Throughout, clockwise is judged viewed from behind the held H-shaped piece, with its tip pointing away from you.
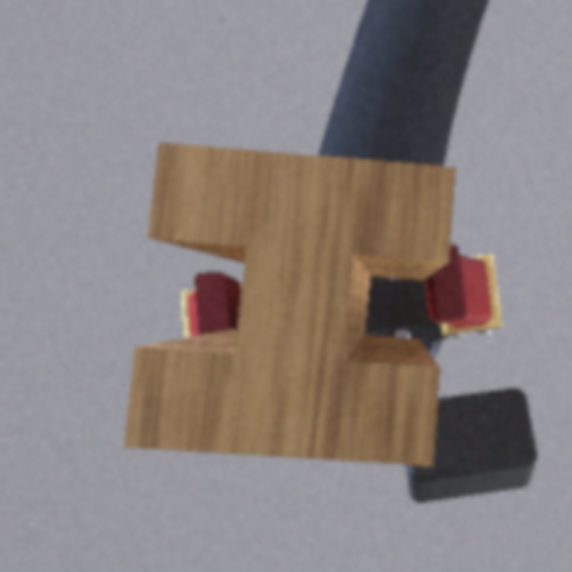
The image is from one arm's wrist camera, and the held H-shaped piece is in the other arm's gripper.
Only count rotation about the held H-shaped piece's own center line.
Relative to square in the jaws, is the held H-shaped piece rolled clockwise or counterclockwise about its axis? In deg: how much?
Counterclockwise, 11.2 deg
